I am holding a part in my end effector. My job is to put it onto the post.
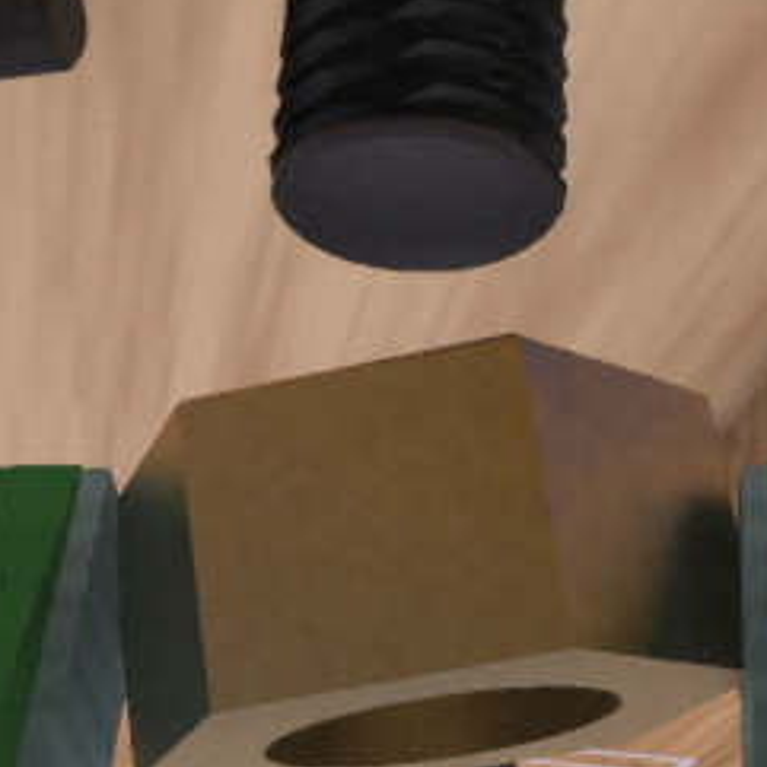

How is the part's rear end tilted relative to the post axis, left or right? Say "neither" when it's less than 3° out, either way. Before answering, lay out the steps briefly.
Leading end at (400, 450)
10 mm back along its center line: (431, 653)
If it were straight, that would be at (391, 651)
The difference has a component of 40.5 px right
At about 21.68 px/mm, that's 40.5 / 21.68 = 1.9 mm
Its rear end leans asin(1.9 / 10) = 11° that way, so its leading end points left
=> right
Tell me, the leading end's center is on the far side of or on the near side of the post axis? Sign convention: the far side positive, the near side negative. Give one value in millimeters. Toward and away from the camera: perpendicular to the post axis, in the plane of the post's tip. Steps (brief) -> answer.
Leading end at (400, 450), post at (415, 208)
Gap along the axis ≈ 15.1 mm
Pushed straight on, it lands at (413, 176)
Its miss has a component of 32.2 px to the near side
Scale that way ≈ 9.65 px/mm
Offset = 32.2 / 9.65 = 3.3 mm
=> -3.3
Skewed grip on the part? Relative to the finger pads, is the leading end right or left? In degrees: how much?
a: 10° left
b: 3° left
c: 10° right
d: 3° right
a
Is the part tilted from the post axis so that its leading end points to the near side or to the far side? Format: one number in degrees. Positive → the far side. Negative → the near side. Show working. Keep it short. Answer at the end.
If it were straight, the part would be seen about 68° from end-on
It's seen about 72° from end-on
Its rear end leans 72 - 68 = 4° to the far side, so its leading end points to the near side
=> -4
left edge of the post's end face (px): (278, 202)
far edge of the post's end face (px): (412, 272)
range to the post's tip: 10.5 cm
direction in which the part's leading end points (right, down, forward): [-0.14, -0.93, 0.33]
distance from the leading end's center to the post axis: 3.3 mm
